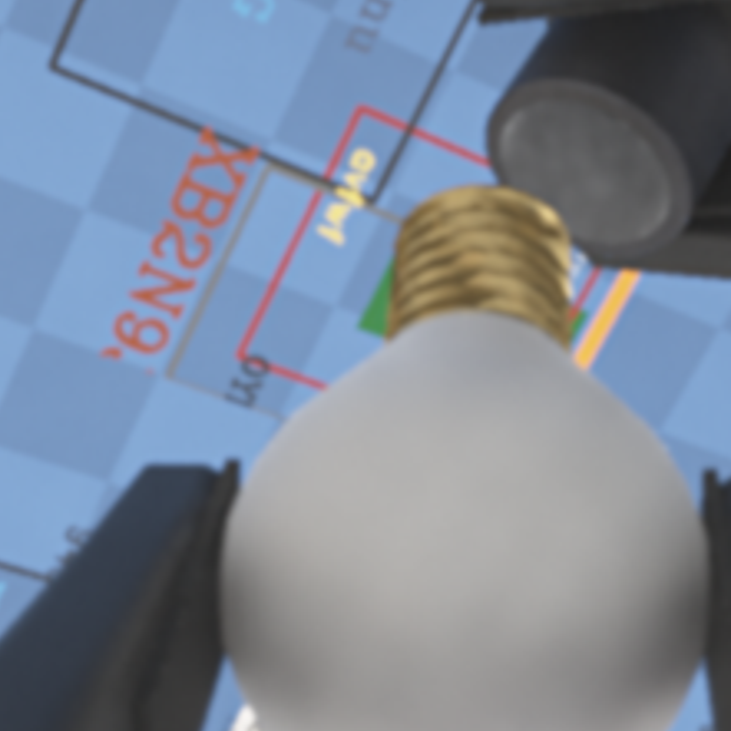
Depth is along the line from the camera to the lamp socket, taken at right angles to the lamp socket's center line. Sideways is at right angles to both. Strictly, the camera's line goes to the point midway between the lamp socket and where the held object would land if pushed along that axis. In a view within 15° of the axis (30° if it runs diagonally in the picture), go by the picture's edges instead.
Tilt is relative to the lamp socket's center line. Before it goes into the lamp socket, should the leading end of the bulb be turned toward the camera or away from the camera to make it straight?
toward

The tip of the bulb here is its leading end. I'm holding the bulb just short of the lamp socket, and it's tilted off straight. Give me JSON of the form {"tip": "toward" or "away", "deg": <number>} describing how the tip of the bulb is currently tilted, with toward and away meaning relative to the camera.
{"tip": "away", "deg": 11}

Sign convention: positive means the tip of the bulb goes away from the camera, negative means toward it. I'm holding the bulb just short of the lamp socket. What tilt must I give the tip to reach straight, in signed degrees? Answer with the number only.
-11

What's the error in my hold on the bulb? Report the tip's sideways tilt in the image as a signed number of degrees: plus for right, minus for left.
-20°

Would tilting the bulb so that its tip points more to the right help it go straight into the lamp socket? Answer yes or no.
yes

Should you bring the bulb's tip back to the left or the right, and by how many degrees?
The right, 20°

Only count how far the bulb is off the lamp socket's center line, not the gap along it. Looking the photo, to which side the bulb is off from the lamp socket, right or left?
Left

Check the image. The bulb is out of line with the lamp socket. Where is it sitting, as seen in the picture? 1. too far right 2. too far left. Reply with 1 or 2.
2

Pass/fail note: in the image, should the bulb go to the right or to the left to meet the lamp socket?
To the right
